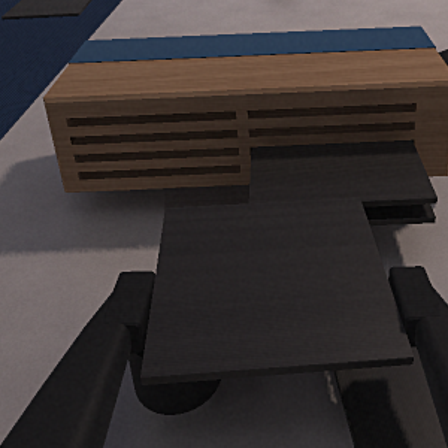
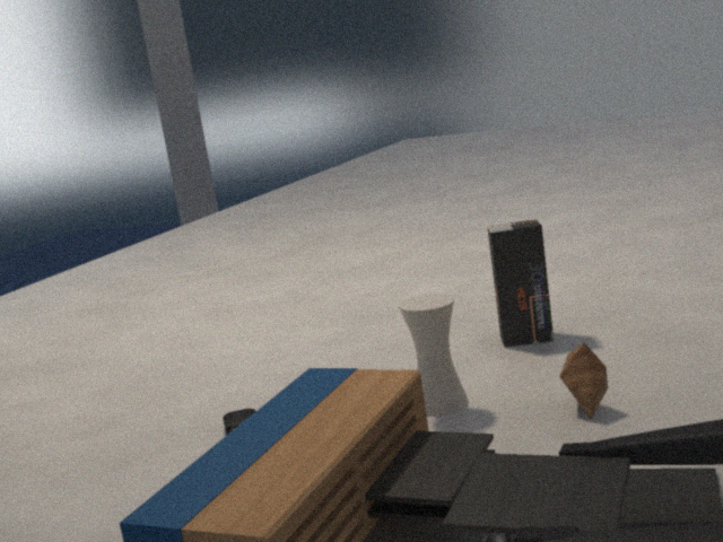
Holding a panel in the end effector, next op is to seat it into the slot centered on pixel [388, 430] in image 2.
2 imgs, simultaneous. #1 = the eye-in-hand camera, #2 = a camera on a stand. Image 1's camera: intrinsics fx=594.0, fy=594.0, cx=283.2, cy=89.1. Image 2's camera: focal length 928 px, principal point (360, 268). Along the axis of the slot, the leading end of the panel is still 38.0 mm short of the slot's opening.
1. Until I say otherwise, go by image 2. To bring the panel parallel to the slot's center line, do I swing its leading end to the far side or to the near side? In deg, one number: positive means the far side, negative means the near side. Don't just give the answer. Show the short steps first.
If it were straight, the panel would be seen about 71° from end-on
It's seen about 75° from end-on
Its back end leans 75 - 71 = 4° to the far side, so its leading end points to the near side
Answer: +4

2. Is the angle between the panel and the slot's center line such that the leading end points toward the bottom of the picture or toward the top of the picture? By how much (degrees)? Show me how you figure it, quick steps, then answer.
Leading end at (463, 488)
50 mm back along its center line: (602, 495)
If it were straight, that would be at (601, 497)
The difference has a component of 2.0 px toward the top of the picture
At about 2.96 px/mm, that's 2.0 / 2.96 = 0.7 mm
Its back end leans asin(0.7 / 50) = 1° that way, so its leading end points toward the bottom of the picture
Answer: Down, 1 deg

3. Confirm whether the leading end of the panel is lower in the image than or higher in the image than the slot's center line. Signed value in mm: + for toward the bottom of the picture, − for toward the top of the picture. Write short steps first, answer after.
Leading end at (463, 488), slot at (388, 430)
Gap along the axis ≈ 38.0 mm
Pushed straight in, it lands at (369, 482)
Its miss has a component of 53.1 px toward the bottom of the picture
Scale that way ≈ 2.58 px/mm
Offset = 53.1 / 2.58 = 20.6 mm
Answer: +20.6

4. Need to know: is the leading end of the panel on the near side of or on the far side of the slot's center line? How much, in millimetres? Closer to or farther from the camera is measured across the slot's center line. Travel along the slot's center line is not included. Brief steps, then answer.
Image 2: leading end at (463, 488), slot at (388, 430)
Image 1: leading end at (264, 205), slot at (332, 111)
Let g be the gap along the axis, d the offset away from image 2's camera, and s the offset downward in image 2
s ≈ 20.6 mm
In image 2 it looks 28.2 mm out along the axis: 0.92 g + 0.4 d - 0.01 s = 28.2
In image 1 it looks -25.6 mm across the axis (right is positive): 0.79 d - 0.61 s = -25.6
Solving: g = 38.0 mm, d = -16.5 mm
Answer: Near side, 16.5 mm

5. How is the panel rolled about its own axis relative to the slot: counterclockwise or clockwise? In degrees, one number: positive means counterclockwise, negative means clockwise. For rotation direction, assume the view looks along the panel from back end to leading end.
-2

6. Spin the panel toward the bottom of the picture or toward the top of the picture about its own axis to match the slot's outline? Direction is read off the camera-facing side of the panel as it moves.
Down
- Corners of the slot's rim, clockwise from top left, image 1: (247, 110), (416, 103), (416, 111), (247, 119)
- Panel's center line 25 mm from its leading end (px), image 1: (269, 264)
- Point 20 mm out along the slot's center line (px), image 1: (338, 140)
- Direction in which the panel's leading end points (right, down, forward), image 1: [-0.09, -0.44, 0.89]
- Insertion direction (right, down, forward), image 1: [-0.02, -0.43, 0.90]
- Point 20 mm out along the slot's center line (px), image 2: (434, 431)
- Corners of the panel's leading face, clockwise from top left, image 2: (480, 453), (481, 458), (442, 529), (442, 523)
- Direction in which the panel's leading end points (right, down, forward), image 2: [-0.93, 0.04, 0.36]
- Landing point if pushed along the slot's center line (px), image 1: (264, 141)
